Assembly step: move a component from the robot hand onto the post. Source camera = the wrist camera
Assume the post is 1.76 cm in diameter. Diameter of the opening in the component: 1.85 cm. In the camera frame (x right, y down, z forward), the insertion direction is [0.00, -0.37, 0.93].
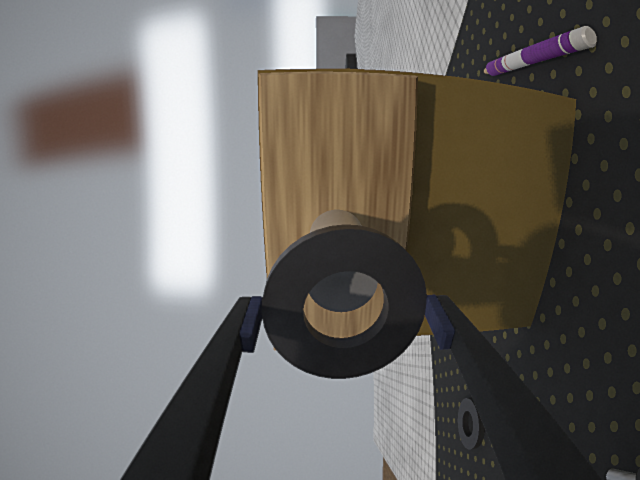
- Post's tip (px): [342, 282]
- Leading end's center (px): [343, 302]
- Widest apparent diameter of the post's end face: 72 px
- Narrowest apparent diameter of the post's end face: 62 px
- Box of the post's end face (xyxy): [306, 249, 377, 311]
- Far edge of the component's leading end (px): [351, 366]
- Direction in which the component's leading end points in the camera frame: [-0.07, -0.25, 0.97]
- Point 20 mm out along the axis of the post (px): [348, 331]
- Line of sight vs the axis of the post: 29 deg

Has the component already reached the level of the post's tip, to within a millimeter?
No
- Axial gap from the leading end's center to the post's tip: 7.7 mm
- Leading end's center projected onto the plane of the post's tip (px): [341, 286]

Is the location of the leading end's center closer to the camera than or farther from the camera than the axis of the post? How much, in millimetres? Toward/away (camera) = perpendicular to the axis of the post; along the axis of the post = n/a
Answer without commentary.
Farther, 1.1 mm

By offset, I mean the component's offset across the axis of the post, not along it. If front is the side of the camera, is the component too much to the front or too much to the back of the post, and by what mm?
Too much to the back, 1.1 mm.

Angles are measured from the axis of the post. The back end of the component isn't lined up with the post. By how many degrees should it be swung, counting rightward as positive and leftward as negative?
-5°

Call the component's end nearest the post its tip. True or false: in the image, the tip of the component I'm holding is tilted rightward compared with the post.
False

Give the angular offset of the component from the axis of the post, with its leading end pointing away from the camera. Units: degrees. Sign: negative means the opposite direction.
7

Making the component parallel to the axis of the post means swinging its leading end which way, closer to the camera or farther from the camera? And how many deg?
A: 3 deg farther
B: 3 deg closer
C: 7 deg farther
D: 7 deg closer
D
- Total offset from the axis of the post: 1.1 mm
